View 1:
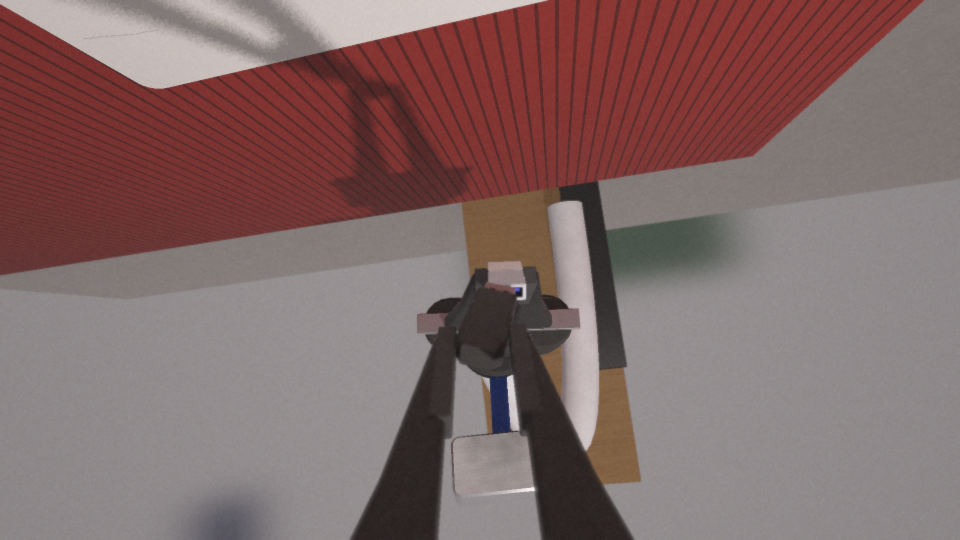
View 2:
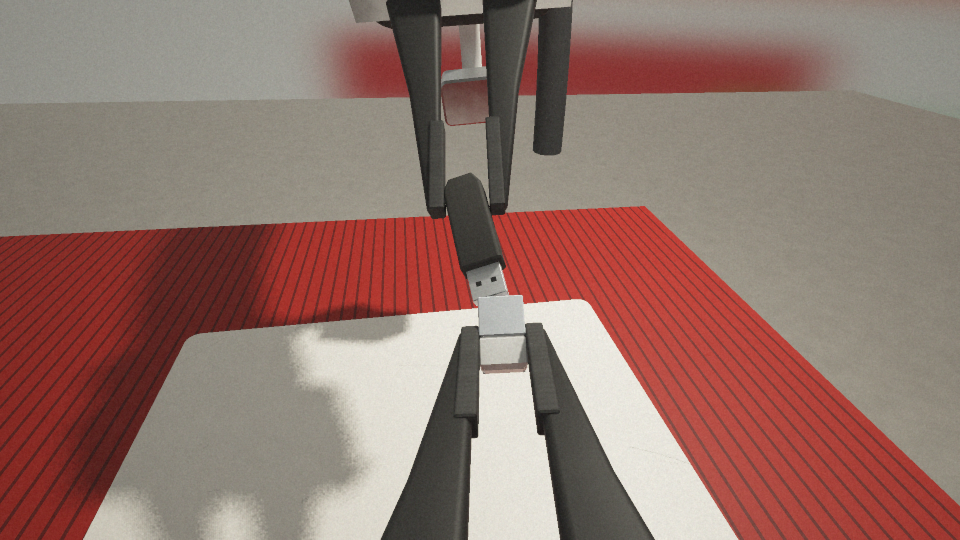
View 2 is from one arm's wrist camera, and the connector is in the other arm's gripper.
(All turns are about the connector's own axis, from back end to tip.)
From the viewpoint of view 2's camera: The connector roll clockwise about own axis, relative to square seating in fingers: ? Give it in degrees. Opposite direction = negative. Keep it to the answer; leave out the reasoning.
-11
